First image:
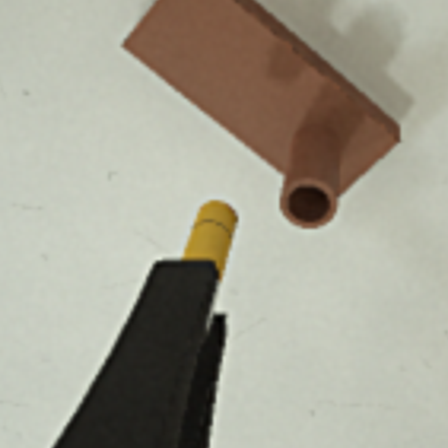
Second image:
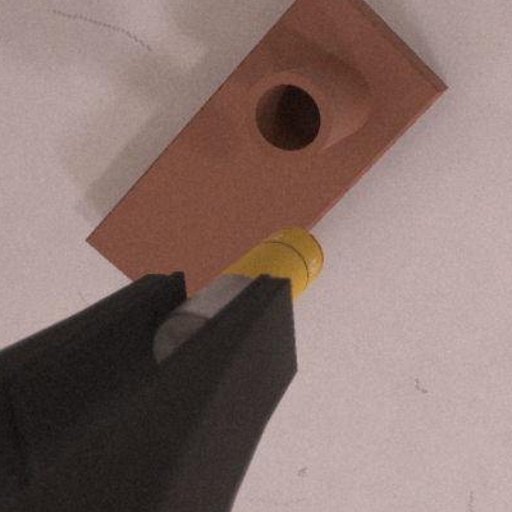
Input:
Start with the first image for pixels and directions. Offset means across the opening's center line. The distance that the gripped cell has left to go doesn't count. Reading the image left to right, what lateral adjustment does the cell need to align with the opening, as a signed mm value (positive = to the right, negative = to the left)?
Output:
+22 mm
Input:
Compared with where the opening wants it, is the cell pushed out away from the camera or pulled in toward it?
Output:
Pushed out
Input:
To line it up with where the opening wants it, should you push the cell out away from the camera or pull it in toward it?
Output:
Pull in
